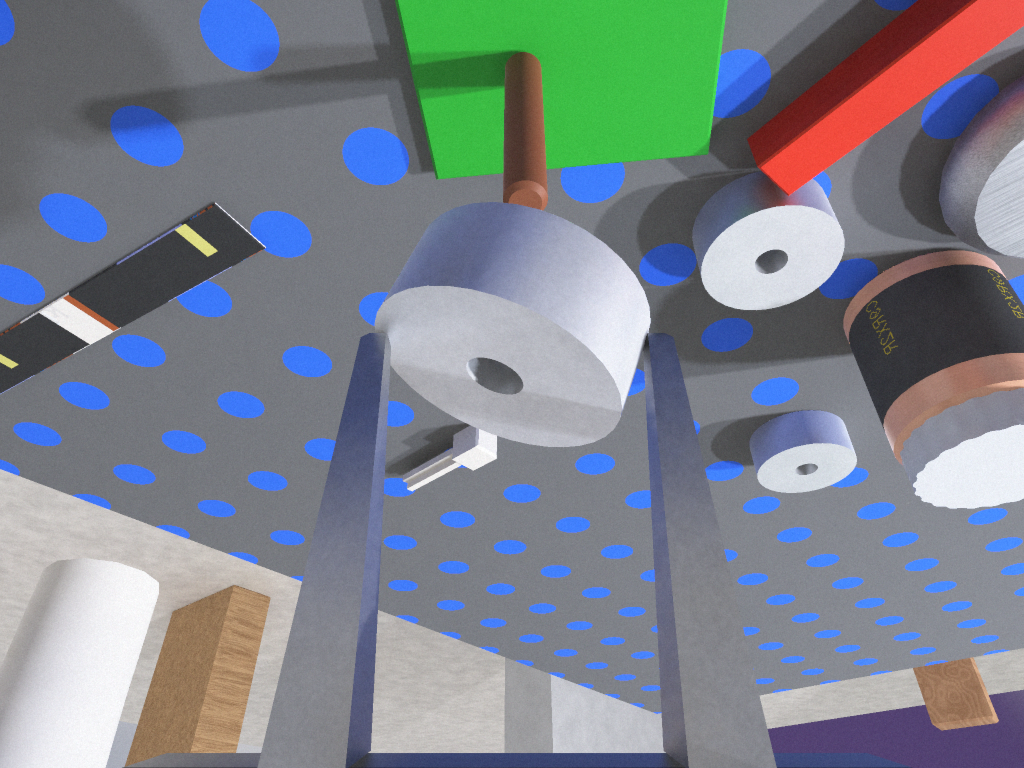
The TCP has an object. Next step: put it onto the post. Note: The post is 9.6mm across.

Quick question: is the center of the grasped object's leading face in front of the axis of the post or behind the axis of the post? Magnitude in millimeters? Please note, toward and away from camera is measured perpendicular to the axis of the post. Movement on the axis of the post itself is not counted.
In front, 4 mm
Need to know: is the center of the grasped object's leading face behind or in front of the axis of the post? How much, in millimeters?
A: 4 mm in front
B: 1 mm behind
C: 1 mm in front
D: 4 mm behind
A
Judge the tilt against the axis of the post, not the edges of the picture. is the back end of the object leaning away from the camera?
yes
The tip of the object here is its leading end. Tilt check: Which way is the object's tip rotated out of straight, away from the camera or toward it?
The tip is rotated 6° toward the camera.
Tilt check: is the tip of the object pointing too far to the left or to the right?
right
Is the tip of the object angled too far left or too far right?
Too far right
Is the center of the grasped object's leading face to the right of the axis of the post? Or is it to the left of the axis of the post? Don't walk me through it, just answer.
Right
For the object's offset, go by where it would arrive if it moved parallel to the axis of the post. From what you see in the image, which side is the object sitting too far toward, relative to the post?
The right
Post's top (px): [525, 203]
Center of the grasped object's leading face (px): [531, 296]
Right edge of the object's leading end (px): [649, 328]
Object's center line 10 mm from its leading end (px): [511, 339]
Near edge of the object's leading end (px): [524, 204]
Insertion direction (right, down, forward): [0.00, -0.78, 0.62]
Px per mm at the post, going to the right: 4.7
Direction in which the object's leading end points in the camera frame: [0.35, -0.80, 0.49]
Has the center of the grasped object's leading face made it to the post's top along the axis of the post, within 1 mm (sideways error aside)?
No
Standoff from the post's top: 32 mm
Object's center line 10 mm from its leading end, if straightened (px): [532, 337]
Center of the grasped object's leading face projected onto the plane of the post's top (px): [528, 188]
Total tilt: 22°
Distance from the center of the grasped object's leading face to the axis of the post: 4 mm
